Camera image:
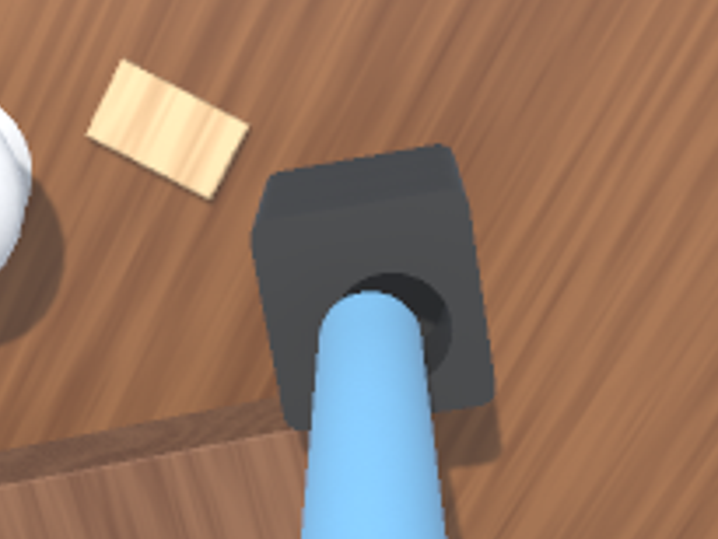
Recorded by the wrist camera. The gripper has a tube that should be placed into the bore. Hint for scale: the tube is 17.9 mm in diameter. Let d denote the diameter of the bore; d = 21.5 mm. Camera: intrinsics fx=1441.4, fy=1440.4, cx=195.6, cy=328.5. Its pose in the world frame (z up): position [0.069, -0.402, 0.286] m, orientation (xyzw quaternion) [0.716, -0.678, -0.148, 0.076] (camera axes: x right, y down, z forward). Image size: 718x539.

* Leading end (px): [369, 340]

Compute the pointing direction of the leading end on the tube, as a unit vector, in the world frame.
[0.00, 0.00, -1.00]

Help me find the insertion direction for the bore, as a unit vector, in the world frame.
[0.00, 0.00, -1.00]
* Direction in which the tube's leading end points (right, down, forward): [0.11, -0.31, 0.94]

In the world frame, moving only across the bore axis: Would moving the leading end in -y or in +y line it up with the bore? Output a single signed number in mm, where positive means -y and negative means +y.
4
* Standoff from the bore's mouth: 1 mm

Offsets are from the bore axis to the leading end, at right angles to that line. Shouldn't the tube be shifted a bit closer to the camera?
Yes

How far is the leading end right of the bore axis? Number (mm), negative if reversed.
-4
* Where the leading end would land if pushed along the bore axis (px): [369, 338]
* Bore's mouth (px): [391, 331]
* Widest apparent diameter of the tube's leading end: 102 px
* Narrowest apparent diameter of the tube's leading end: 95 px
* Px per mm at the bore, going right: 5.7
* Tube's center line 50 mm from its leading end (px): [371, 450]
